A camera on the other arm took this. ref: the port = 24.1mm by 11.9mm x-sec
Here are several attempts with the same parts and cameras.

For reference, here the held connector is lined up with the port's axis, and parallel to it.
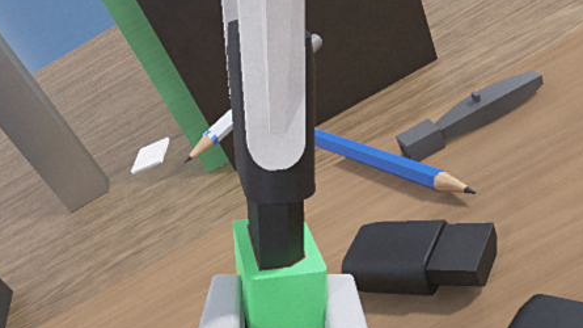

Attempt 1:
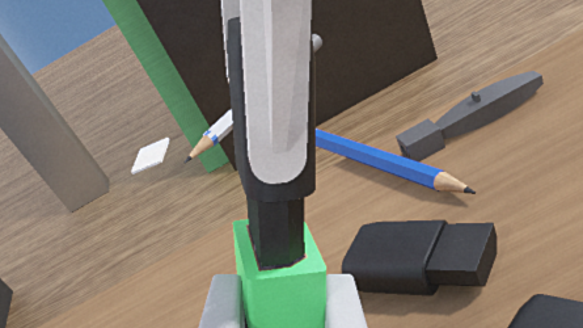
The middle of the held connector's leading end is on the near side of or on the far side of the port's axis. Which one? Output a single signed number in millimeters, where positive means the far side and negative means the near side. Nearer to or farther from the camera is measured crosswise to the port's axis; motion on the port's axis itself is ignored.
0.0
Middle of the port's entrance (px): (276, 243)

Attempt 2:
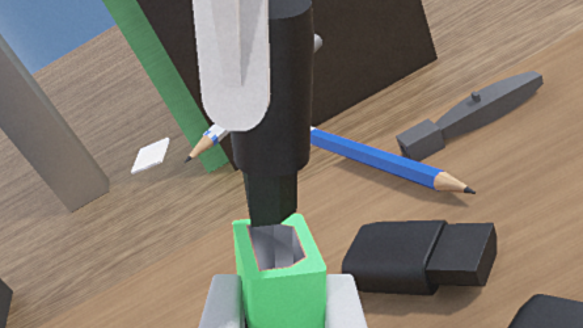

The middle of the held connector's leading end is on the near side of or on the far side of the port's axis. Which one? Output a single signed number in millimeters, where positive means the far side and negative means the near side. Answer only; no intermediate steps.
1.8
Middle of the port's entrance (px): (276, 243)

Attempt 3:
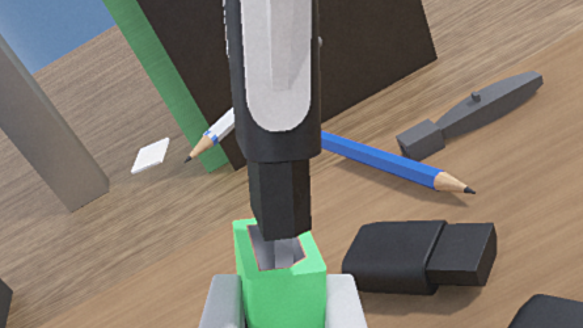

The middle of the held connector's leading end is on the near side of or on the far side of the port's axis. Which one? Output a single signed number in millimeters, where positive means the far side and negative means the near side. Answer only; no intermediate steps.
-8.3
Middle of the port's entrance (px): (276, 243)

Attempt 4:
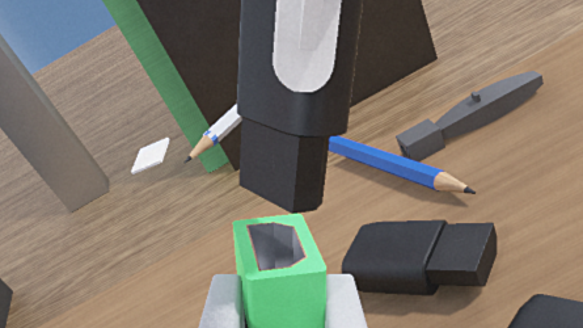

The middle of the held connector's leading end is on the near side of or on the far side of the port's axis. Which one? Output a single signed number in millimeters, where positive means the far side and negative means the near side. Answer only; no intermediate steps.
0.3
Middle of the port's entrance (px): (276, 243)

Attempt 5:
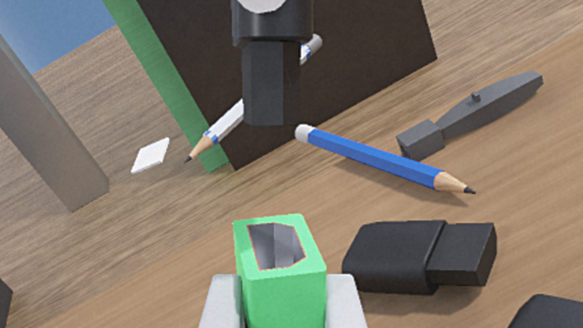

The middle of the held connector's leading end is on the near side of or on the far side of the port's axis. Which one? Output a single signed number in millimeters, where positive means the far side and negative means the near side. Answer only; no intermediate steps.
6.7
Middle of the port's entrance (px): (276, 243)

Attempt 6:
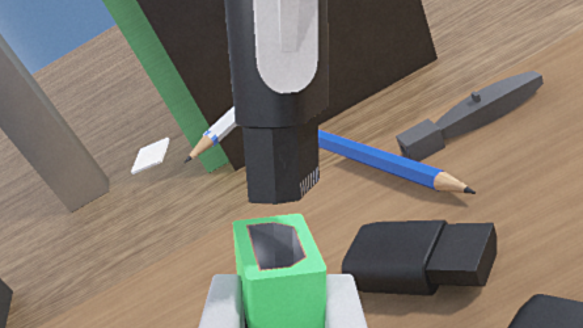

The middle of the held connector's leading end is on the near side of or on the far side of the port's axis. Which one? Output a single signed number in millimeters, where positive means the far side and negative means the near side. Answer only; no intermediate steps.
1.1
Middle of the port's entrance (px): (276, 243)
